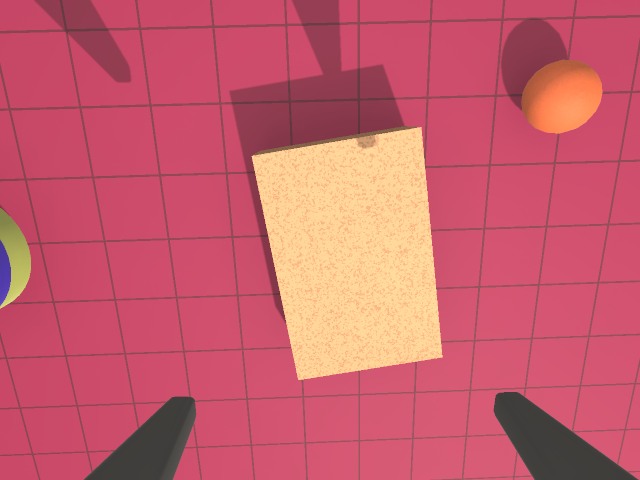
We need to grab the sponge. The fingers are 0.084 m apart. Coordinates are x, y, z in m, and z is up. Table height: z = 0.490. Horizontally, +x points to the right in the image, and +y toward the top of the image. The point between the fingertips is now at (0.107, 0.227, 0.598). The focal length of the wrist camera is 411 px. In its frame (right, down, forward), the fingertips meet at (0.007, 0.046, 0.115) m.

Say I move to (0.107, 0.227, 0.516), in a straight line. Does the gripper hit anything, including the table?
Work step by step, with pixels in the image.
Path of the gripper's tip: (346, 405) to (331, 289)
Height above the table: 0.108 m to 0.026 m
After 0.078 m, a finger hits the sponge at (432, 286).
Answer: Yes.

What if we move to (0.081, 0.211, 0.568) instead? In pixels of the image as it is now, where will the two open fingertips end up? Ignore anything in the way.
(149, 390) and (383, 386)

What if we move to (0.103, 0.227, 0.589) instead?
(189, 387) and (467, 383)
